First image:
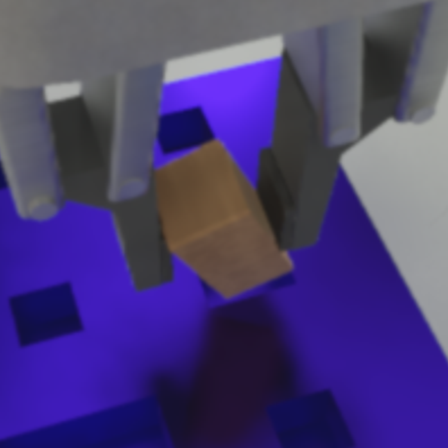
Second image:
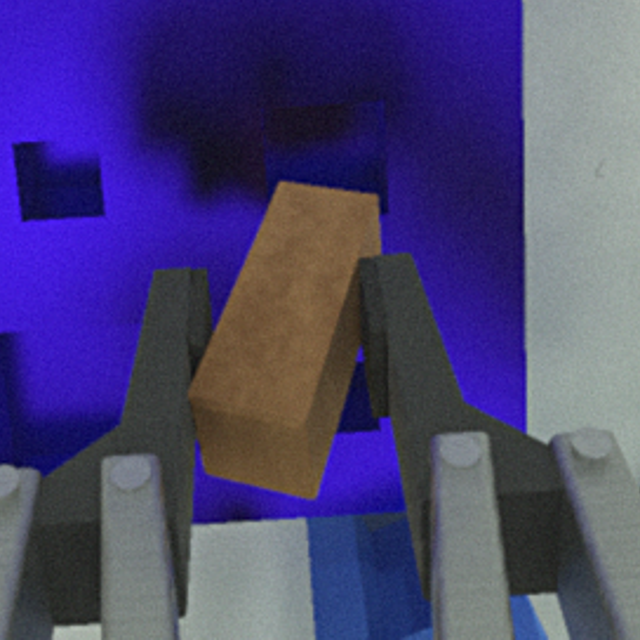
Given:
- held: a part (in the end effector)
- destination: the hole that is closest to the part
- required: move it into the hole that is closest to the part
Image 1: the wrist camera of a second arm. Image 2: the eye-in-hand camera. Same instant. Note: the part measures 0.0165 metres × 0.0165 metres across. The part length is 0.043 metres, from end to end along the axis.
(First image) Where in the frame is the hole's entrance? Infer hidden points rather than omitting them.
(239, 261)
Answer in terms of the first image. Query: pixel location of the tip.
(247, 253)
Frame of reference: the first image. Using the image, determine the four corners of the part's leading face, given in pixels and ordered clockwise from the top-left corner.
(206, 238), (265, 210), (289, 268), (229, 295)
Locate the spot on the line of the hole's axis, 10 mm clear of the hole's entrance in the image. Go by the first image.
(238, 234)
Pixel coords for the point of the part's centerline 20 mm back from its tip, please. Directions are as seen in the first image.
(225, 228)
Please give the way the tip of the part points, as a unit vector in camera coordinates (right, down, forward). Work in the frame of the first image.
[0.26, 0.21, 0.94]
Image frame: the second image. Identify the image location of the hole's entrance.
(326, 162)
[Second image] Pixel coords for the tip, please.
(333, 222)
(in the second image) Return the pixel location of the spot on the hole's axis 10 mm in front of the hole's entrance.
(330, 187)
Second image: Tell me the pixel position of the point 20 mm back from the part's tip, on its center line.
(299, 316)
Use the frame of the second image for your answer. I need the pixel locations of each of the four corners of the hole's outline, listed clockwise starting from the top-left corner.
(261, 108), (384, 100), (389, 214), (269, 222)
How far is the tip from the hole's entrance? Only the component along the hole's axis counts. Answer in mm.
10.4 mm
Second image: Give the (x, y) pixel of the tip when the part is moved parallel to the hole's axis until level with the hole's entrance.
(328, 194)
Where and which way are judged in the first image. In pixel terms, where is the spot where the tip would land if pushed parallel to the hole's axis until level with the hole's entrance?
(247, 280)
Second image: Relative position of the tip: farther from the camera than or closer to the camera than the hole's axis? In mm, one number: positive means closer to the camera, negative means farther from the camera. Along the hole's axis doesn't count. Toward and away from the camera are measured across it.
-6.1
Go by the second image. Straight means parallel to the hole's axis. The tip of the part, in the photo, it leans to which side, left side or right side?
right
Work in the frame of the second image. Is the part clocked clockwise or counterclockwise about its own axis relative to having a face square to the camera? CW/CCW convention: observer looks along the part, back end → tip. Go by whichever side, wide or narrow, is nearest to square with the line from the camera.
Counterclockwise
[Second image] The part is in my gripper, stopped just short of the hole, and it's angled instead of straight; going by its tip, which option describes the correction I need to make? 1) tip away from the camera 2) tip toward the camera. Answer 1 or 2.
1
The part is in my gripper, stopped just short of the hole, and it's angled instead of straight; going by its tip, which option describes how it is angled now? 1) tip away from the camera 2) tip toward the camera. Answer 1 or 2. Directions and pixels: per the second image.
2
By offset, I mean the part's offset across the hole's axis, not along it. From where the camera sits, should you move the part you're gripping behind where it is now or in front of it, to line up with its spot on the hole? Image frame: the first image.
Behind
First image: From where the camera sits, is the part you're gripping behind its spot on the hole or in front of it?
In front
